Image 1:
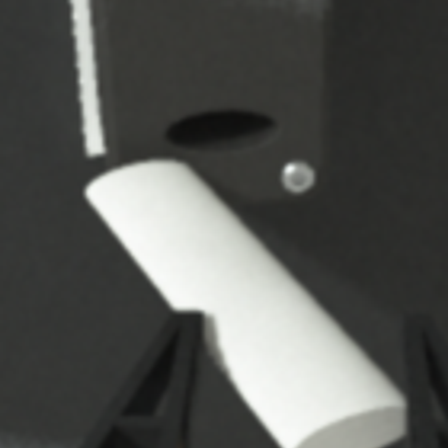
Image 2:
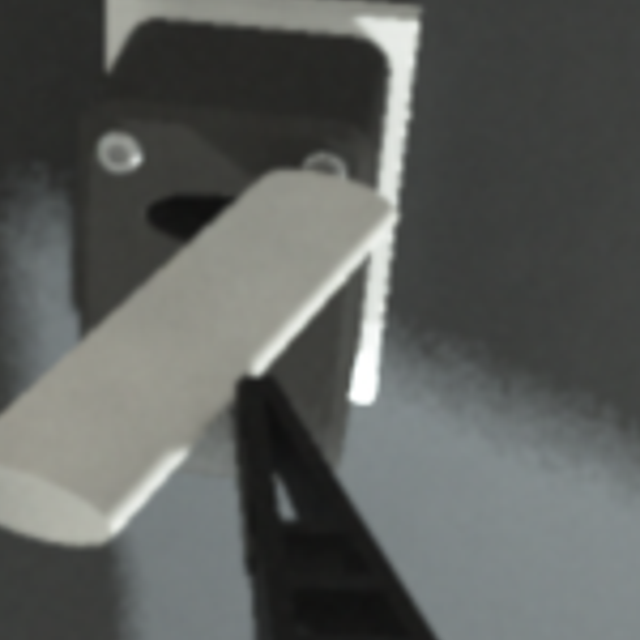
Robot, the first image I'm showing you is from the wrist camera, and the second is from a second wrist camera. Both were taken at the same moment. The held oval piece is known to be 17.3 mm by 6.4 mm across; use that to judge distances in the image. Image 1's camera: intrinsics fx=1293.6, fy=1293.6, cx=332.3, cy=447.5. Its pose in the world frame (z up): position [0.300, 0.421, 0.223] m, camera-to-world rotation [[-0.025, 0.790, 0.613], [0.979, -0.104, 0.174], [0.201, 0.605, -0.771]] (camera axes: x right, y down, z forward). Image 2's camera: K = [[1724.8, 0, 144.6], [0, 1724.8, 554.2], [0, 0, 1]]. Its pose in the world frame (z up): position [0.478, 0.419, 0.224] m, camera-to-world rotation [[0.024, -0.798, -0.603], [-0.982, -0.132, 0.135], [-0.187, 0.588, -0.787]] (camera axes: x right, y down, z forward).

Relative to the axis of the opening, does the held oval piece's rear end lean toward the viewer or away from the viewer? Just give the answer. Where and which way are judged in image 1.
Away

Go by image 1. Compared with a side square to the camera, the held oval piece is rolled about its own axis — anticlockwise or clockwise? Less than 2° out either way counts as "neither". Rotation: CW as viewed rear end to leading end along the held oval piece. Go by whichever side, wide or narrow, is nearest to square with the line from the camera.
Clockwise

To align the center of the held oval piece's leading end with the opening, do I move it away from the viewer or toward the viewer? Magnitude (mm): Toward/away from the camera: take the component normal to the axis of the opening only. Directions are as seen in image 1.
Toward, 3 mm

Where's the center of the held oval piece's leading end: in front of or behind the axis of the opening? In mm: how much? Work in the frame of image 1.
Behind, 3 mm

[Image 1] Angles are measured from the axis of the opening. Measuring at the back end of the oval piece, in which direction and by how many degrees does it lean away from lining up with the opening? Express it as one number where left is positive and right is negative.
-16°

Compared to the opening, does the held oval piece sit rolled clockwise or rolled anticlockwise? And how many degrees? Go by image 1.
0°

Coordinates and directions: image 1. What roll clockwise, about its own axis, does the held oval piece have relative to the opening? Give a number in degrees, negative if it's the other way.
0
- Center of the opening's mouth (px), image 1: [222, 132]
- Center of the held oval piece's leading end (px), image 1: [140, 183]
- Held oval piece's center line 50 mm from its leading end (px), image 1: [281, 347]
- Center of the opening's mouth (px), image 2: [215, 221]
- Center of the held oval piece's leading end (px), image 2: [327, 200]
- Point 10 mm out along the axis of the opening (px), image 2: [201, 259]
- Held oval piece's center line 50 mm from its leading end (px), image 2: [130, 397]
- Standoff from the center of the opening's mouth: 3 mm
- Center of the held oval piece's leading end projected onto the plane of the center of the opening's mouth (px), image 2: [330, 187]
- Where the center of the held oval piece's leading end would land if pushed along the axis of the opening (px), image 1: [138, 173]
